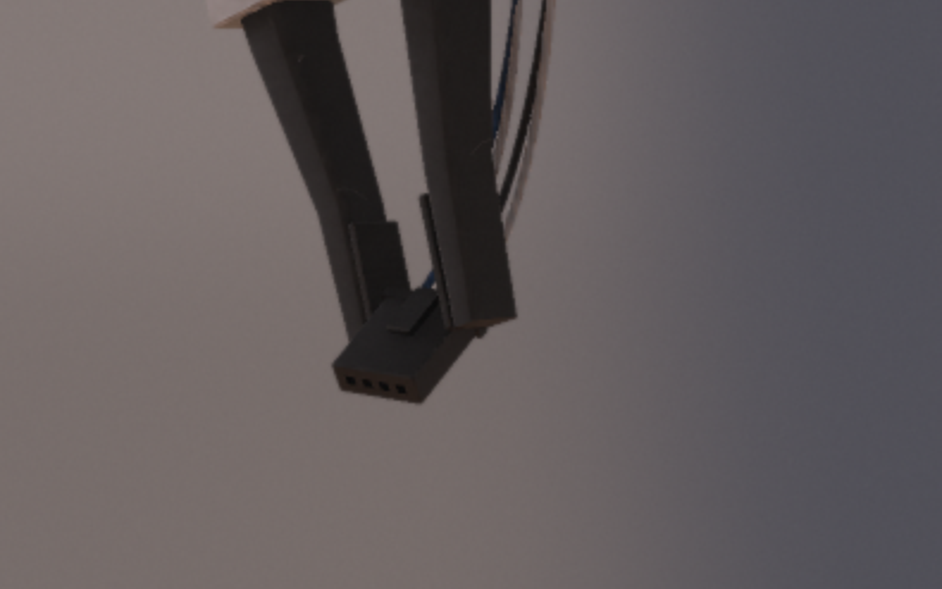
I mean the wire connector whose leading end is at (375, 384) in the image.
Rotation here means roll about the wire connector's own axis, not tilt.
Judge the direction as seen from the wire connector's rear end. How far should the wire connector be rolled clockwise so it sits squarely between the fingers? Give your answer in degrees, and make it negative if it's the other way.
26

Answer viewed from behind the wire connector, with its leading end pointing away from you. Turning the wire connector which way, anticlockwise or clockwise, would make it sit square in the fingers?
Clockwise

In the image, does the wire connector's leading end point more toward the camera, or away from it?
Toward
